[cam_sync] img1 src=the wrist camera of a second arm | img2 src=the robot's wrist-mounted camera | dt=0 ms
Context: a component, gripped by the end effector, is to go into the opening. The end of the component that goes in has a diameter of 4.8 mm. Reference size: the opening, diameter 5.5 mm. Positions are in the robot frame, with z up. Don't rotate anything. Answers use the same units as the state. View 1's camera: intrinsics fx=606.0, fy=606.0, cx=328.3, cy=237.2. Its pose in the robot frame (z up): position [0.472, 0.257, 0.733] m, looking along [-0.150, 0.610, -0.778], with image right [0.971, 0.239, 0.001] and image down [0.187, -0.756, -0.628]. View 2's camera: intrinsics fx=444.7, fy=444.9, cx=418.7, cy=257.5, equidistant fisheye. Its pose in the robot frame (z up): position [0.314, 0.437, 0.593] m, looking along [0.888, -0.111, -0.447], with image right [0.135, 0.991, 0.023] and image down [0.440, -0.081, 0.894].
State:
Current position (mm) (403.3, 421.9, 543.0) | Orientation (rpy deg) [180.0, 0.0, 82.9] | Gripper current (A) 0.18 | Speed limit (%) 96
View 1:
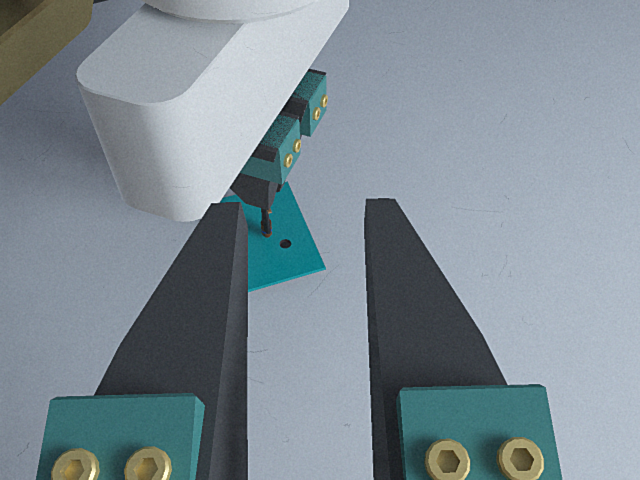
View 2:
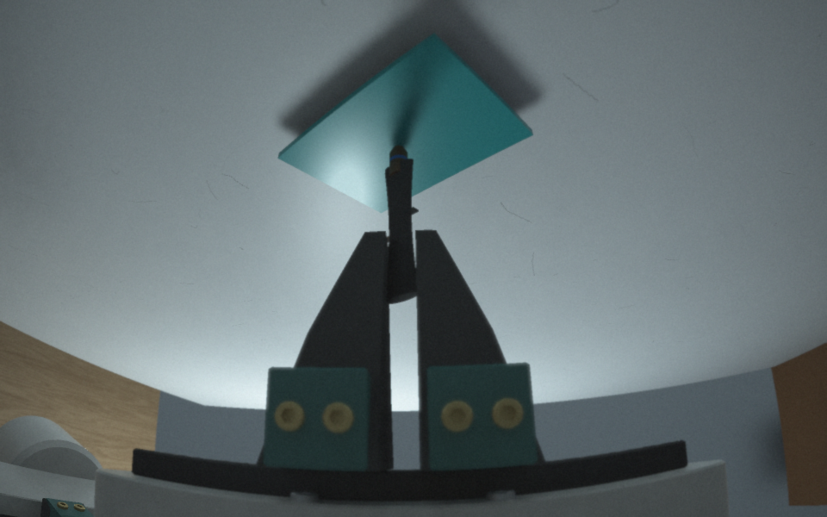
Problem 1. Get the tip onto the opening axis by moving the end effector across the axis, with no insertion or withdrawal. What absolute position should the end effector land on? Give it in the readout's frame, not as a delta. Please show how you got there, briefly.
Now at (403.3, 421.9, 543.0)
Move by (9.5, -2.8, 0.0)
x: 403.3 + 9.5 = 412.8
y: 421.9 - 2.8 = 419.1
z: 543.0 + 0.0 = 543.0
=> (412.8, 419.1, 543.0)
